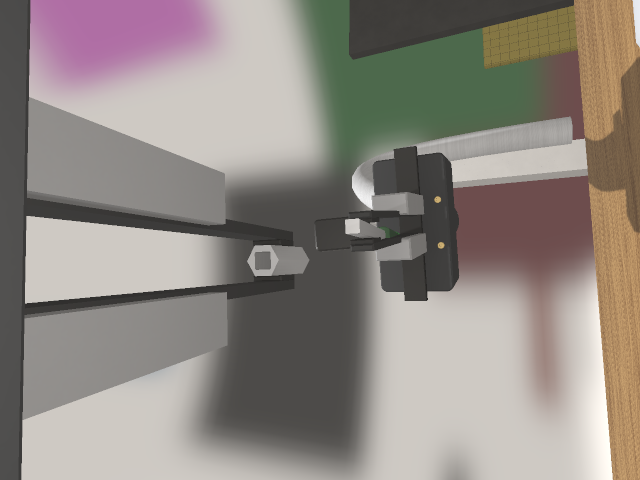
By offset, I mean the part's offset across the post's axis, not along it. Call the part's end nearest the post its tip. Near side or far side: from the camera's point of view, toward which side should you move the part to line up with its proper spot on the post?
Near side
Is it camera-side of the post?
No.
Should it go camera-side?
Yes.
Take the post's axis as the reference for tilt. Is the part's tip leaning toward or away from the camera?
It's leaning toward the camera.
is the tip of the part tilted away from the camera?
no
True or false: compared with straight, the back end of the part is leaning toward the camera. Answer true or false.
false
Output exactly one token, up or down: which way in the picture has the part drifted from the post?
down
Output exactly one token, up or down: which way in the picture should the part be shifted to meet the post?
up
